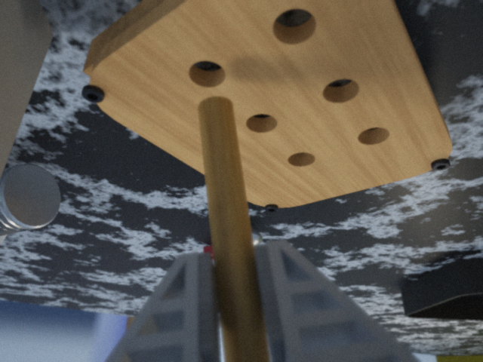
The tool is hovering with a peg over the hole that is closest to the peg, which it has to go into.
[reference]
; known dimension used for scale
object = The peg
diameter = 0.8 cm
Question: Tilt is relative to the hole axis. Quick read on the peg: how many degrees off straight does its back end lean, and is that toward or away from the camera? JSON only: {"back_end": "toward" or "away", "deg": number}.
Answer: {"back_end": "away", "deg": 4}

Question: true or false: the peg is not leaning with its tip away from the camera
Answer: true
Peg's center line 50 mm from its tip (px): (245, 344)
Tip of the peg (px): (215, 106)

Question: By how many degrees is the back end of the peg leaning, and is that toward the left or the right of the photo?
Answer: 10°, toward the right.

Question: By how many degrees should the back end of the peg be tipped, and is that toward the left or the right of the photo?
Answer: 10°, toward the left.

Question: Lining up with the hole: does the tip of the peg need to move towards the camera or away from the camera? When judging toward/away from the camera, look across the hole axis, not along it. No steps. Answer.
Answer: Away
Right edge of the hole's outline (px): (225, 76)
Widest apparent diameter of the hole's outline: 37 px
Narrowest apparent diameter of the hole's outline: 26 px
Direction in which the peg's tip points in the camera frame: [-0.13, -0.91, 0.39]
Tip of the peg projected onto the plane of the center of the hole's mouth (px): (218, 70)
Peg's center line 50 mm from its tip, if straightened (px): (197, 345)
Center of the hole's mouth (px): (207, 74)
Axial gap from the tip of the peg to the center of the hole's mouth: 11.2 mm
